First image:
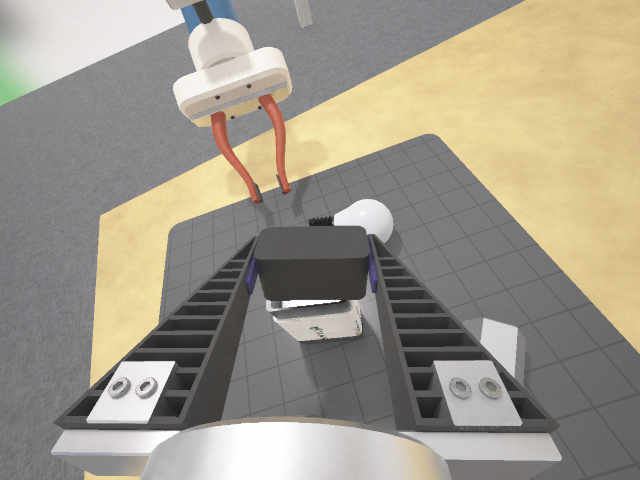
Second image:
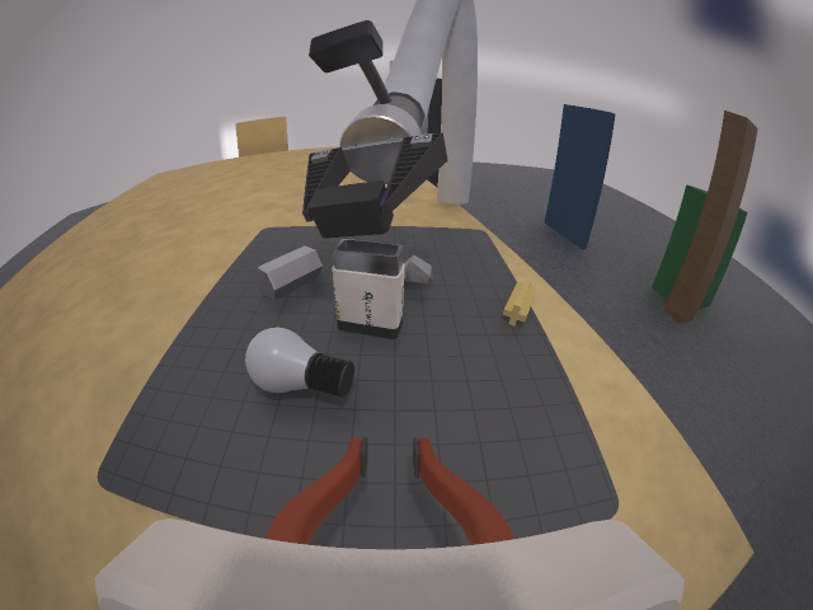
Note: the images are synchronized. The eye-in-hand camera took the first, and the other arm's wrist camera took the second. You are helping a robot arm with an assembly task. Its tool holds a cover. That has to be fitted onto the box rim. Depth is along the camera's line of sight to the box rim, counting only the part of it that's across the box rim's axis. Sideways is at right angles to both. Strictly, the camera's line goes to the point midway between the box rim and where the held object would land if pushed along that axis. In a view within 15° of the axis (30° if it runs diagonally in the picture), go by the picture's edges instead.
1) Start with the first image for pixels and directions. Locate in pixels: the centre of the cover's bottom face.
(315, 282)
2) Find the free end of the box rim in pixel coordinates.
(305, 289)
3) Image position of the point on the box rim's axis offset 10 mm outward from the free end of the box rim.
(301, 283)
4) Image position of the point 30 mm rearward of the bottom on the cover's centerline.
(312, 241)
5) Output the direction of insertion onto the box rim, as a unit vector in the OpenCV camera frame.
[0.23, 0.55, 0.80]
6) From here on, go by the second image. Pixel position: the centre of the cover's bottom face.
(357, 225)
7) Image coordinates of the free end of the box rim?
(368, 247)
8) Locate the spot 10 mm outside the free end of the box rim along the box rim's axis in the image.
(368, 235)
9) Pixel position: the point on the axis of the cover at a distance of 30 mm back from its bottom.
(344, 193)
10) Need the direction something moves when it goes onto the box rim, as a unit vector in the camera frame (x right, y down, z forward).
[-0.02, 0.81, 0.58]
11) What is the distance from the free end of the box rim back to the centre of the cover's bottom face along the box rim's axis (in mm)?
16 mm
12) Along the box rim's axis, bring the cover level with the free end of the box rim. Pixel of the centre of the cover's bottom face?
(357, 244)
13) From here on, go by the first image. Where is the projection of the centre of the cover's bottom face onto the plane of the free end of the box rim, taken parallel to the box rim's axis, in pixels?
(321, 293)
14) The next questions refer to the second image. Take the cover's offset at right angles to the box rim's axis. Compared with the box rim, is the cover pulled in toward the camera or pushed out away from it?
Pushed out
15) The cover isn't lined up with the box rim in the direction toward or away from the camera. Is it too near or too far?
Too far
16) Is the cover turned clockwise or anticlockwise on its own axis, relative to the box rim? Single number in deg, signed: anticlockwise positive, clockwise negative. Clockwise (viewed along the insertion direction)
0
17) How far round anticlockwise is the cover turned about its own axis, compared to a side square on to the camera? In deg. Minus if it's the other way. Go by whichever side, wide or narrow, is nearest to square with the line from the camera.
-28
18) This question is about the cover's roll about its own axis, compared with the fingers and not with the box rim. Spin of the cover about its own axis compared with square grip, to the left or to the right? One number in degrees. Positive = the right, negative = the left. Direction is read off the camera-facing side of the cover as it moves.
0
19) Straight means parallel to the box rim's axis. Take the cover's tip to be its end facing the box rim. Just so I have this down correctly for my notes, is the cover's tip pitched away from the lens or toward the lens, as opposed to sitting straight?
Away
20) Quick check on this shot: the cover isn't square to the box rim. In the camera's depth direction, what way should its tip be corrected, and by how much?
Toward the camera, 14°
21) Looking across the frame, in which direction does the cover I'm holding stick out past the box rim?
To the left.
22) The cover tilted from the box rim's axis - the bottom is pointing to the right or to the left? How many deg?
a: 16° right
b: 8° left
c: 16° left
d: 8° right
a
